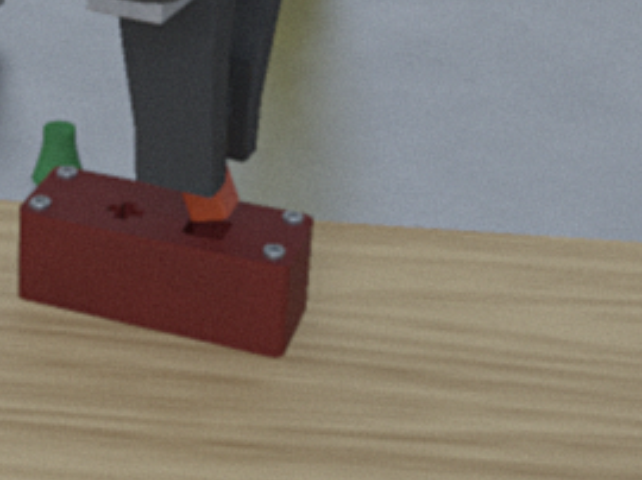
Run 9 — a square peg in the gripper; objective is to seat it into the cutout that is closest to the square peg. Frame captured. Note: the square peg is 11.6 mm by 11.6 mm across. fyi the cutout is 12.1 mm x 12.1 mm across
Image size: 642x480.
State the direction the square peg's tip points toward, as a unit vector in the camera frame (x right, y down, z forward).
[0.34, 0.91, 0.25]

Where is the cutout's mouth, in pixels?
(207, 227)

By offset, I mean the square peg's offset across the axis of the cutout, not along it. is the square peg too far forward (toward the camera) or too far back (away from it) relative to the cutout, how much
too far back, 2.7 mm

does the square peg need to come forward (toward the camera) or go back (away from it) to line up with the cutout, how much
forward, 2.7 mm

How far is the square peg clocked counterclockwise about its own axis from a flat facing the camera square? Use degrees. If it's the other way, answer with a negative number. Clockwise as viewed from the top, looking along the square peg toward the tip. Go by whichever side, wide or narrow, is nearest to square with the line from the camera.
-31

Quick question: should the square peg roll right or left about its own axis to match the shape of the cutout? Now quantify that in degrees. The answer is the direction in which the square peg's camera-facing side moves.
5° right

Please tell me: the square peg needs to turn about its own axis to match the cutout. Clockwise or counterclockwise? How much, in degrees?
5° counterclockwise

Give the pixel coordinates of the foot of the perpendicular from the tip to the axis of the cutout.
(208, 213)

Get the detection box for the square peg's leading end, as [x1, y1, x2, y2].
[189, 197, 241, 221]

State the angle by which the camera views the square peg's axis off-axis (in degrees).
64

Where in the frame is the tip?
(215, 209)

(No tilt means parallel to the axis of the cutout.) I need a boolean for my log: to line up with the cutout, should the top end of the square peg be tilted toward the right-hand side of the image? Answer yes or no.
yes

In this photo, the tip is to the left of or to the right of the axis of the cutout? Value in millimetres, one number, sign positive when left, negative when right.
-2.0

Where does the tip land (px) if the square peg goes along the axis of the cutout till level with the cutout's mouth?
(214, 223)
